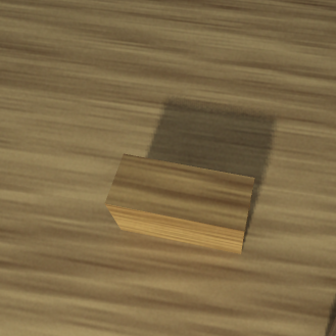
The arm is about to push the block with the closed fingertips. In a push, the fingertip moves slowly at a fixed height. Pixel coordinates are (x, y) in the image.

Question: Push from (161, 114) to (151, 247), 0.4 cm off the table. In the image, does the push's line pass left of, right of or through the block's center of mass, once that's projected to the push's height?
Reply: Left of it

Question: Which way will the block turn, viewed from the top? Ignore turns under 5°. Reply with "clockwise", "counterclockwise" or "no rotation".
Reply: counterclockwise
